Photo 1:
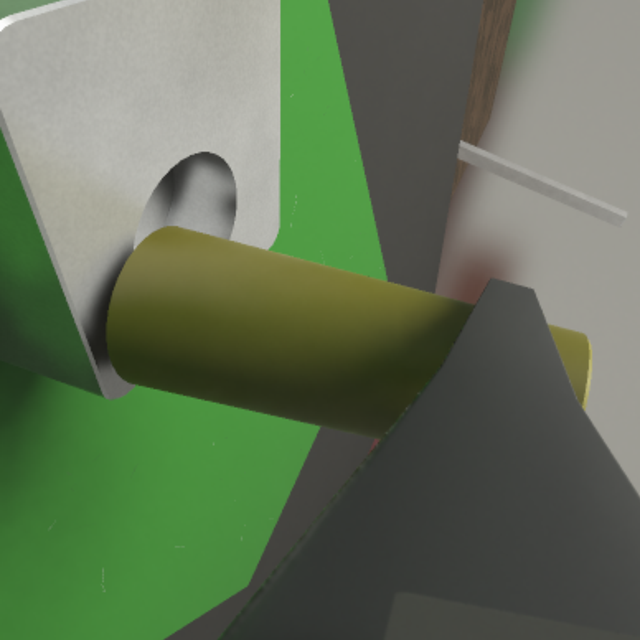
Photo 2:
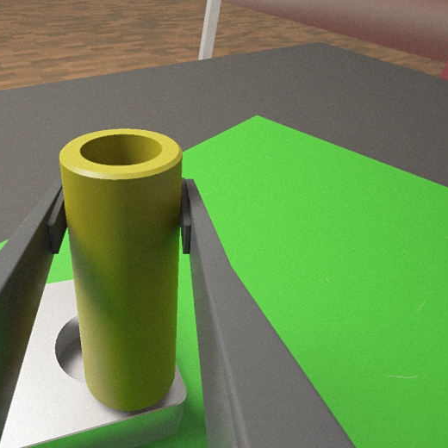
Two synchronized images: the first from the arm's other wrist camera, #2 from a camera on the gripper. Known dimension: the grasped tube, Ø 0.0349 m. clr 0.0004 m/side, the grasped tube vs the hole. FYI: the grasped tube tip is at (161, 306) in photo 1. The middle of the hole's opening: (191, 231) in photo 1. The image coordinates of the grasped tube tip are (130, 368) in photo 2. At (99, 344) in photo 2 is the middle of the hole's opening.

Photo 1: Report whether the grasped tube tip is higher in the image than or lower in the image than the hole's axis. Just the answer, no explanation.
lower

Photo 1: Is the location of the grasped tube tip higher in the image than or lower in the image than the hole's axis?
lower

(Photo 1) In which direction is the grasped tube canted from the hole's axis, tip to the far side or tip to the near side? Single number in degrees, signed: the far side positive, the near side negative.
-1.6

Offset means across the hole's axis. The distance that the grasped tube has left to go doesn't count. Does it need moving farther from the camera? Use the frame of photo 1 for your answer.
Yes.

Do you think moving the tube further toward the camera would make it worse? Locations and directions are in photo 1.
Yes
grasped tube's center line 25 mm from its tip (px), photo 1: (279, 334)
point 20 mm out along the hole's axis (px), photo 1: (277, 265)
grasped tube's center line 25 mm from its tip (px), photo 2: (128, 321)
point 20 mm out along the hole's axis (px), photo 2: (100, 311)
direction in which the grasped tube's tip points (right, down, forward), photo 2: [0.00, 0.88, 0.47]
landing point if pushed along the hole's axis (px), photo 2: (129, 372)
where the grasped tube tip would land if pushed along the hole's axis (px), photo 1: (149, 301)

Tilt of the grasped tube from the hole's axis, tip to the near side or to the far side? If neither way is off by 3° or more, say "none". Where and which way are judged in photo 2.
near side
